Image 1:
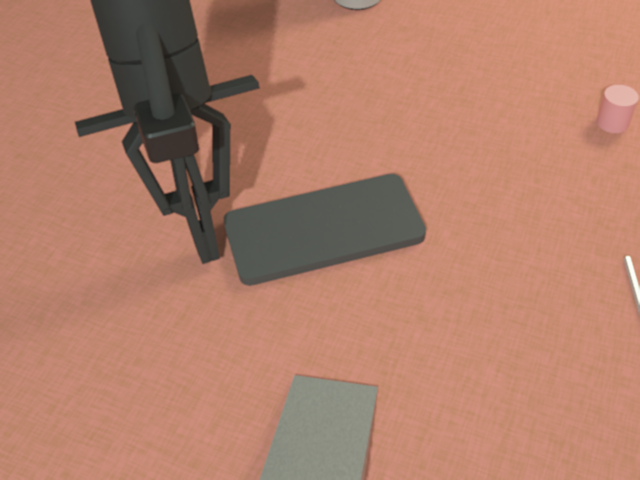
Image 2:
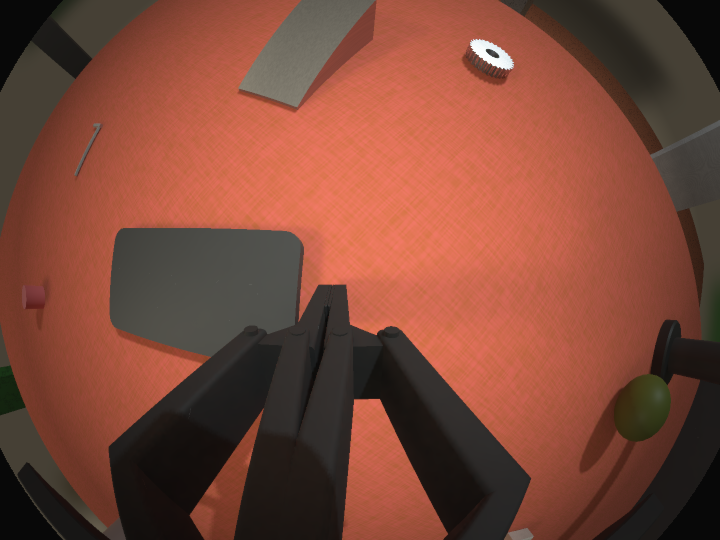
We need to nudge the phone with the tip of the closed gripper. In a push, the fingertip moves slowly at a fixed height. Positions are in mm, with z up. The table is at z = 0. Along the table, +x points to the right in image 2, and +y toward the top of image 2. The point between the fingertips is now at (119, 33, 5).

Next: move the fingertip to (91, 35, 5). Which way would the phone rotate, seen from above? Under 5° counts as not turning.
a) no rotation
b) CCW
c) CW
a
